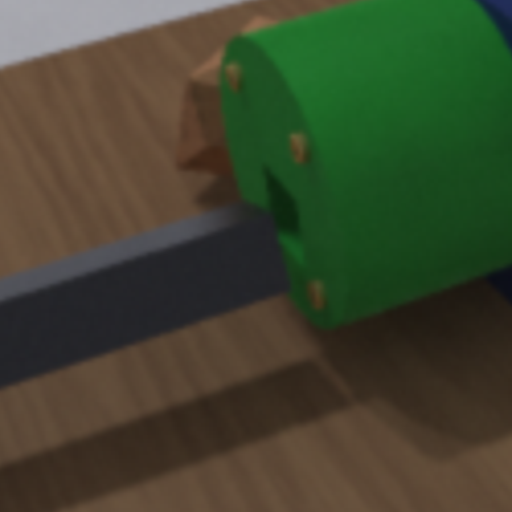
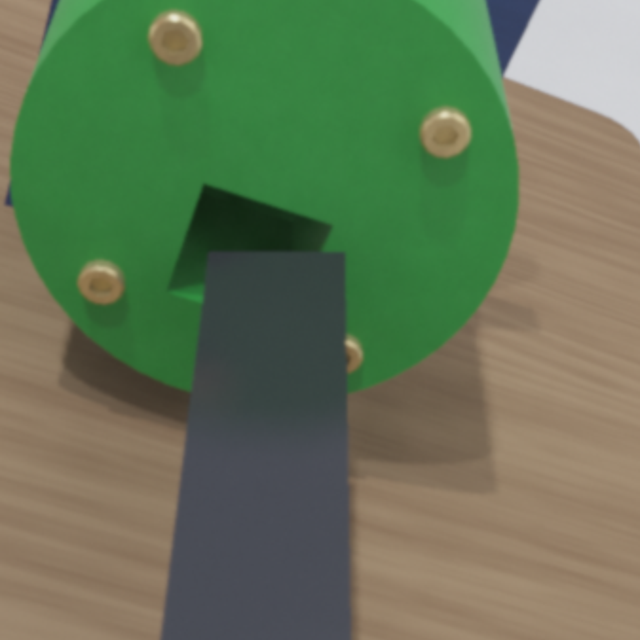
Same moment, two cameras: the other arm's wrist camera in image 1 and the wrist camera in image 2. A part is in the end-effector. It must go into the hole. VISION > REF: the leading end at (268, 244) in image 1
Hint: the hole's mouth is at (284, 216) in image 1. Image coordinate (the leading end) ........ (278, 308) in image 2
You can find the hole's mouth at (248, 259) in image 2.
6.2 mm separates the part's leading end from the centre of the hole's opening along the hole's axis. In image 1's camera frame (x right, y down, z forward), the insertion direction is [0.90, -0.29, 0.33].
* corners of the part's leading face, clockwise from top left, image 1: (245, 199), (272, 212), (292, 290), (264, 274)
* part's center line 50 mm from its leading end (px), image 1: (45, 318)
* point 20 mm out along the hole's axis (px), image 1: (197, 244)
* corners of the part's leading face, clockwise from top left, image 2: (208, 252), (345, 252), (344, 361), (216, 361)
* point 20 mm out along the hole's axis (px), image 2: (240, 348)
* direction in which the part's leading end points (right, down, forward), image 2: [0.00, -0.68, 0.73]
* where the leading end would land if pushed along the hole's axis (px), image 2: (280, 282)
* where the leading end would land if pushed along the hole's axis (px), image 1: (294, 235)
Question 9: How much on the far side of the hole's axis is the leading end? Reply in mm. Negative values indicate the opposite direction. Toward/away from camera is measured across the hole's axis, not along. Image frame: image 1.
-3.1
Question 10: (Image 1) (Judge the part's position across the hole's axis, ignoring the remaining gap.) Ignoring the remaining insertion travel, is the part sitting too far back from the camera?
No.
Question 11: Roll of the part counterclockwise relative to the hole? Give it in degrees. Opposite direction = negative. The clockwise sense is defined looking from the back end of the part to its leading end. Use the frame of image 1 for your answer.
+20
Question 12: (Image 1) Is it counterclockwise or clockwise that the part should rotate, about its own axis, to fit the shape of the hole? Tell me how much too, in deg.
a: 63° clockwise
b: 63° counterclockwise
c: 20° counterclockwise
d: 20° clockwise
d
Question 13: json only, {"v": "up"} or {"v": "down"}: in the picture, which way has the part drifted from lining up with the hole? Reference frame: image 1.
{"v": "down"}
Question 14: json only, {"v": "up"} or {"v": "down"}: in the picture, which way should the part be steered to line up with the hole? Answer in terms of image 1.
{"v": "up"}
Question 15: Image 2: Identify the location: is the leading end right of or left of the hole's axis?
right
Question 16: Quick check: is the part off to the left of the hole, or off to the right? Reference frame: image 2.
It's off to the right.
